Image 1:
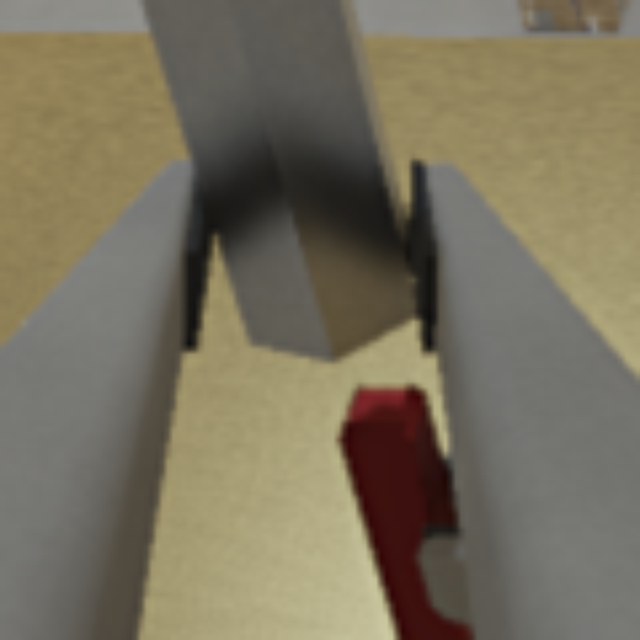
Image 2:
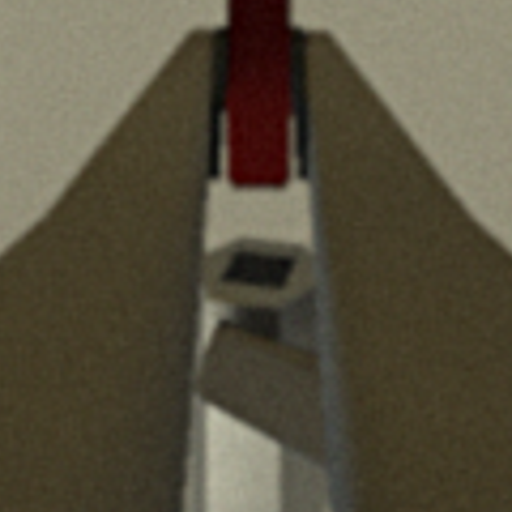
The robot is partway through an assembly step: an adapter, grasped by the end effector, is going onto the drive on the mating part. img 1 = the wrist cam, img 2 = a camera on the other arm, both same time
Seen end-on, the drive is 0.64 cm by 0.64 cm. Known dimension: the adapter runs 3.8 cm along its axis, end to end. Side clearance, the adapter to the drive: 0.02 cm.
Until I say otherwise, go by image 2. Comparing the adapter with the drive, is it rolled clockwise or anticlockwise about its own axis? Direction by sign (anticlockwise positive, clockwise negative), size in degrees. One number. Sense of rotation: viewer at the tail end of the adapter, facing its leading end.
14
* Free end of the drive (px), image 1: (379, 404)
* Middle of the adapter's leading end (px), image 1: (335, 302)
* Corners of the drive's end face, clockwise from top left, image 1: (355, 381), (417, 381), (403, 427), (340, 426)
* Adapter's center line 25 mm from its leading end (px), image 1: (257, 26)
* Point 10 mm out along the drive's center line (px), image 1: (352, 307)
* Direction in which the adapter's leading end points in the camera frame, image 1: [0.22, 0.85, 0.49]
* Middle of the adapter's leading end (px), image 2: (259, 269)
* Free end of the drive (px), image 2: (258, 180)
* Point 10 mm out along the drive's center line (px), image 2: (258, 270)
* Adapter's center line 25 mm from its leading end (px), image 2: (258, 479)
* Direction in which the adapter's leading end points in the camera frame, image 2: [0.00, -0.97, -0.26]
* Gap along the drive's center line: 1.1 cm
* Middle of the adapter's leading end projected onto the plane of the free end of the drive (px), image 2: (259, 175)
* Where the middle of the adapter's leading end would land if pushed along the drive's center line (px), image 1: (364, 404)
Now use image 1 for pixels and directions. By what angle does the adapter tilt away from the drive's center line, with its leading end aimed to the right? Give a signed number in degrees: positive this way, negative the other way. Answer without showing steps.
0
